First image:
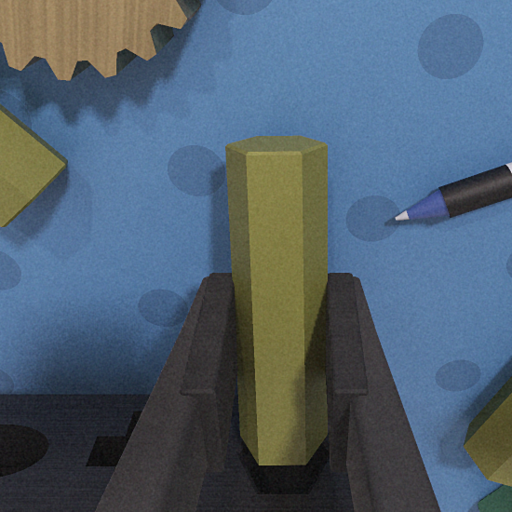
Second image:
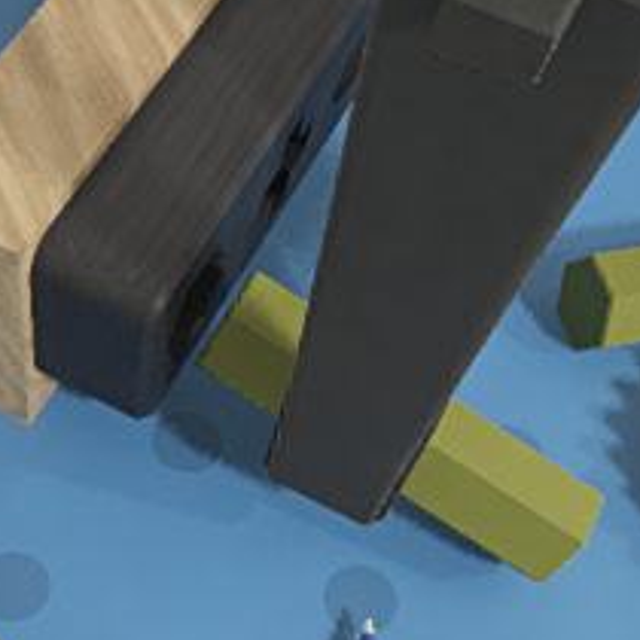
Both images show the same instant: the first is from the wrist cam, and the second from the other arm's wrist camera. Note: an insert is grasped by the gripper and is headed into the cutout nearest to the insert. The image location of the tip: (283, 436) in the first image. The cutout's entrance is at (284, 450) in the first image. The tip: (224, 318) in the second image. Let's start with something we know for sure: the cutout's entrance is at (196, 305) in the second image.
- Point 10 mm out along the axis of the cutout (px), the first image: (283, 426)
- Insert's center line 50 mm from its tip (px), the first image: (279, 260)
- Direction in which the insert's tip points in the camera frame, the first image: [0.01, 0.97, 0.25]
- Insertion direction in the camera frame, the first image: [0.00, 0.88, 0.47]
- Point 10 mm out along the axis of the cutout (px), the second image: (243, 327)
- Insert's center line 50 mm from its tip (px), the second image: (442, 459)
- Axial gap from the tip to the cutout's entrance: 5.8 mm
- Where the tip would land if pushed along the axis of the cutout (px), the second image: (196, 305)
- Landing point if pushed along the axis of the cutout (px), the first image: (284, 450)

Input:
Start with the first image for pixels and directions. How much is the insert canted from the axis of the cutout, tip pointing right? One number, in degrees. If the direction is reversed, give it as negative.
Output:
0

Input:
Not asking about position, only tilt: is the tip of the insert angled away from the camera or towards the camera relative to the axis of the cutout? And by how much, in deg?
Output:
Towards, 14°

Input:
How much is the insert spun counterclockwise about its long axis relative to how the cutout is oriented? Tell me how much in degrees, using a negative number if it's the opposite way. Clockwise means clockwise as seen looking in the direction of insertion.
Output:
0
